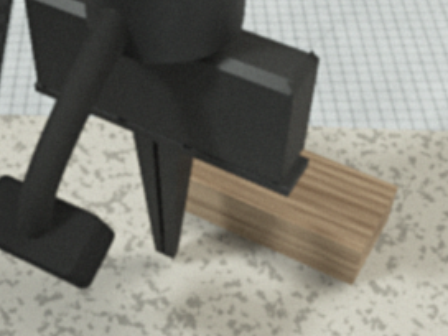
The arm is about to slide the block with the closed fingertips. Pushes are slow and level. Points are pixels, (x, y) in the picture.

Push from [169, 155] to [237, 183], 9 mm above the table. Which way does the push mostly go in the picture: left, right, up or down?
right

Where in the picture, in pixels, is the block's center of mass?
[284, 197]

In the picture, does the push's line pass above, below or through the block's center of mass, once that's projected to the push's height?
Through it

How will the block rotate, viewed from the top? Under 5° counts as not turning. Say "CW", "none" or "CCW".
none
